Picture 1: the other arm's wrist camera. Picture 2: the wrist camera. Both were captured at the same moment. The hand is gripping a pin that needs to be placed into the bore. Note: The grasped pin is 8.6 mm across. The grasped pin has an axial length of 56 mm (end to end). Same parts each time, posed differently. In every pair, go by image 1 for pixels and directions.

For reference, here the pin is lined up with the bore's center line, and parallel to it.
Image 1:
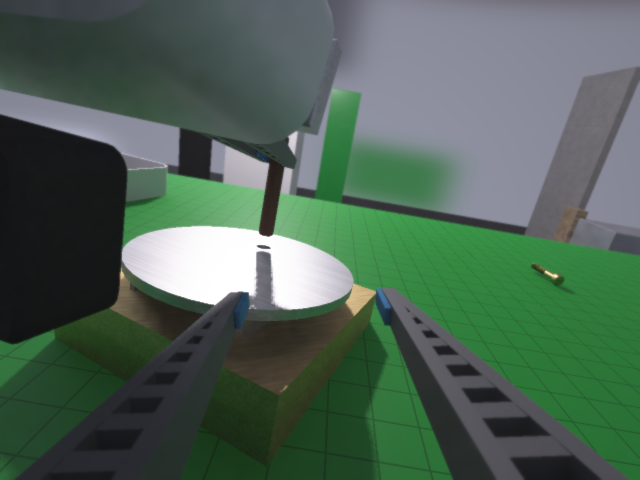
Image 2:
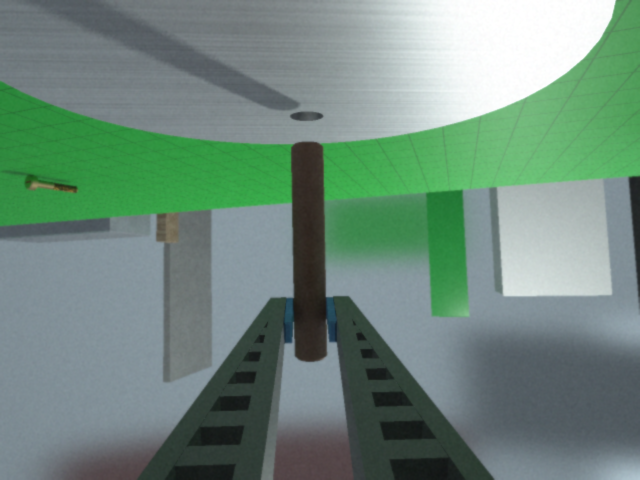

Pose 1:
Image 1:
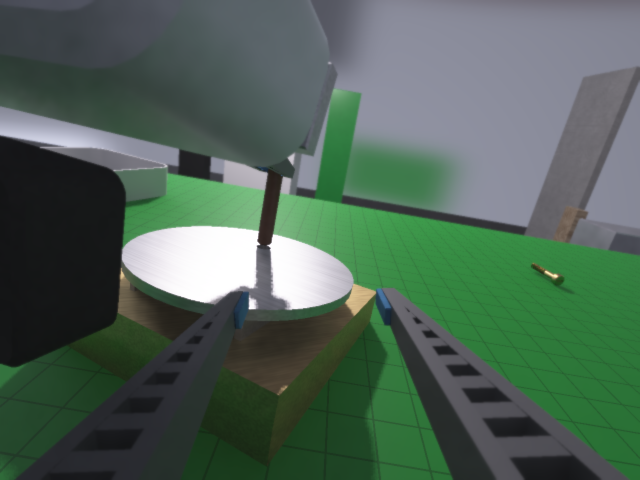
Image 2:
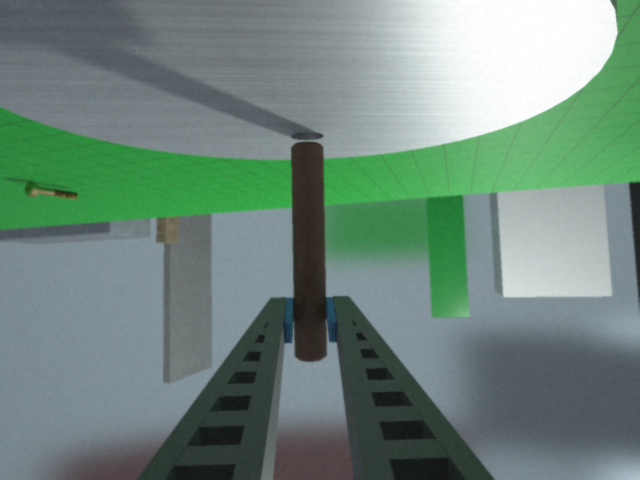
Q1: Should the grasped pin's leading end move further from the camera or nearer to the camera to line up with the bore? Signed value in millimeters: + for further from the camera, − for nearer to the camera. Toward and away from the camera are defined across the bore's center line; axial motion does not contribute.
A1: 0.1
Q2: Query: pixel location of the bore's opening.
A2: (263, 247)
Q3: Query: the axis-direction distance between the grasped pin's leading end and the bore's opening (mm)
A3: 2.2 mm

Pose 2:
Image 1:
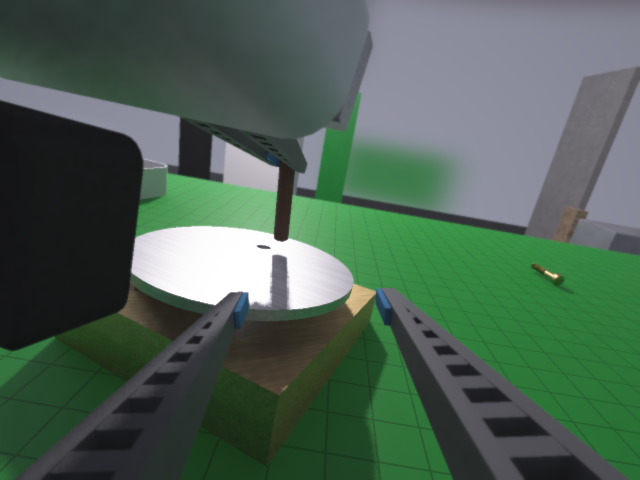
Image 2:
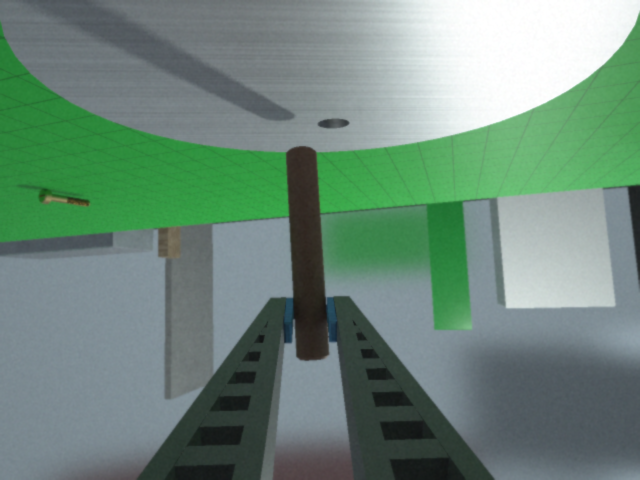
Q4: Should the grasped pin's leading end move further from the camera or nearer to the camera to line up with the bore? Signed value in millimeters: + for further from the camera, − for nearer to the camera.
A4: 2.4
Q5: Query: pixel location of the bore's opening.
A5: (263, 247)
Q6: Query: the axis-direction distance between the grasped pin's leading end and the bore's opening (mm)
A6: 6.8 mm

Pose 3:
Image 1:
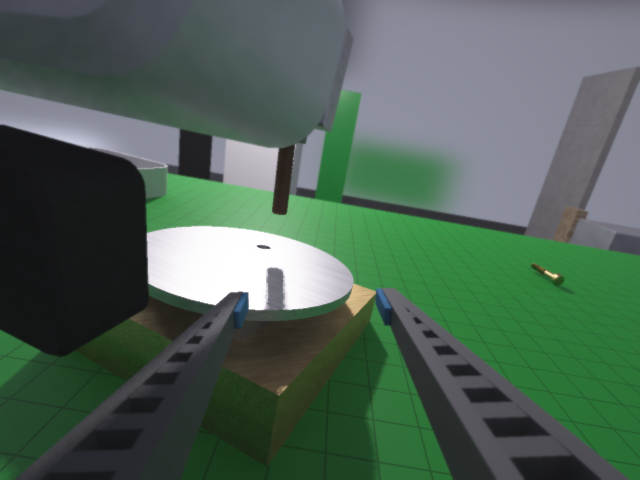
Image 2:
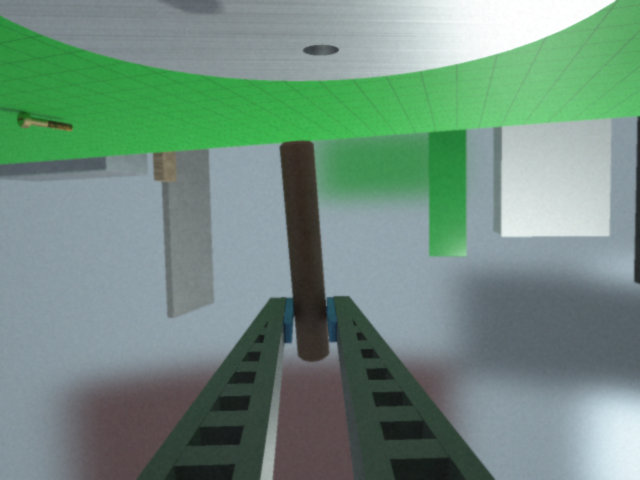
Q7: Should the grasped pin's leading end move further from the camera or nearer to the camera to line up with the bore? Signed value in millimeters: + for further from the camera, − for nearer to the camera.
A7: 3.0
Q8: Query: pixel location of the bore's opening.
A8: (263, 247)
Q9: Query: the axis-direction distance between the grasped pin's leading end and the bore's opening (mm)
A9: 21.6 mm

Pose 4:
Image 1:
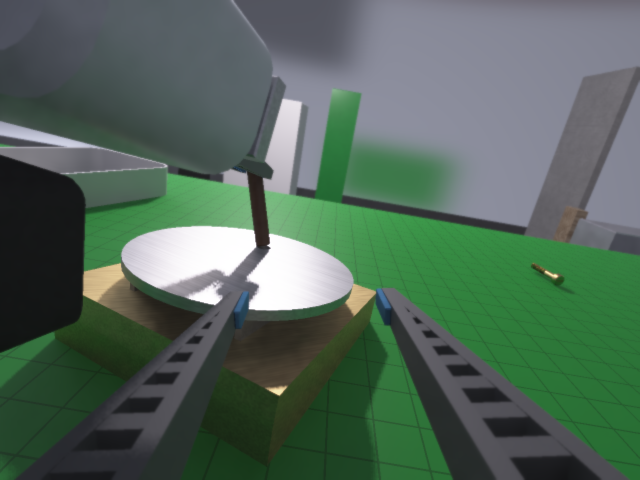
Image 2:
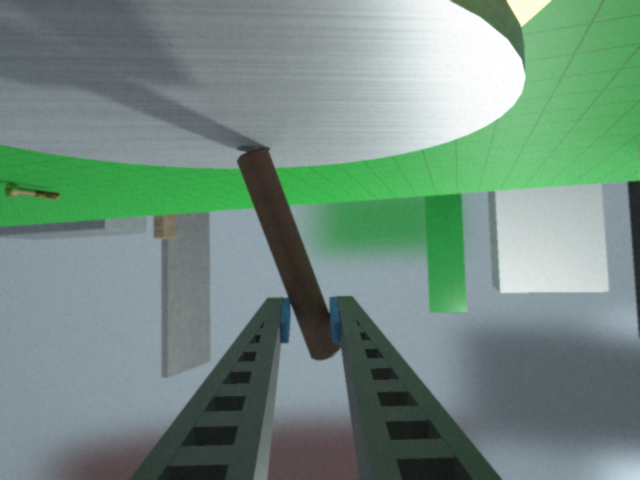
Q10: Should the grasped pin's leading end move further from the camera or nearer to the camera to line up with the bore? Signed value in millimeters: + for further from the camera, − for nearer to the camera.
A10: 1.3
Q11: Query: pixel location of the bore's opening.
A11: (263, 247)
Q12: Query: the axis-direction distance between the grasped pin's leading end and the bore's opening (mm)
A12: 1.3 mm

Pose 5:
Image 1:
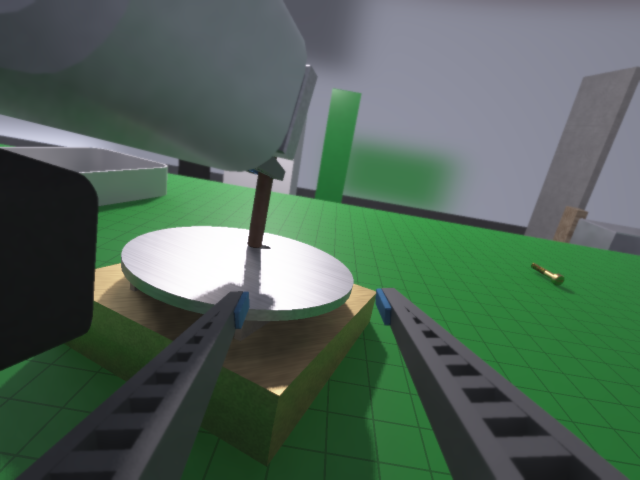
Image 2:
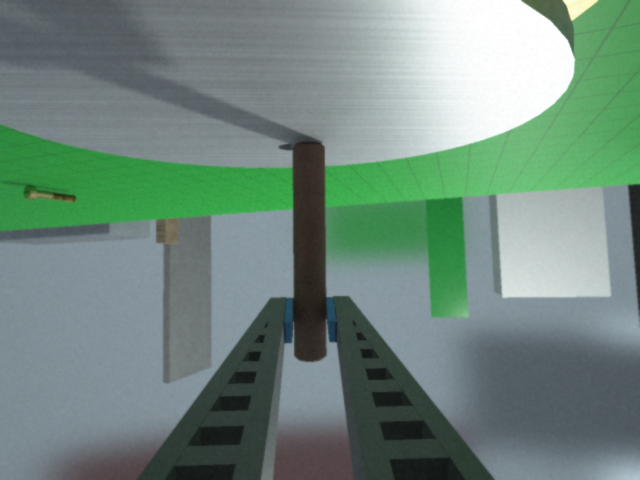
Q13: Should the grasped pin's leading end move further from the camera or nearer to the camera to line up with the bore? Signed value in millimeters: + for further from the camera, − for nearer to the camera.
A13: 1.5
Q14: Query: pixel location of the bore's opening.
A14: (263, 247)
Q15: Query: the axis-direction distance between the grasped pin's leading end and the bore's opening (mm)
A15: 0.2 mm
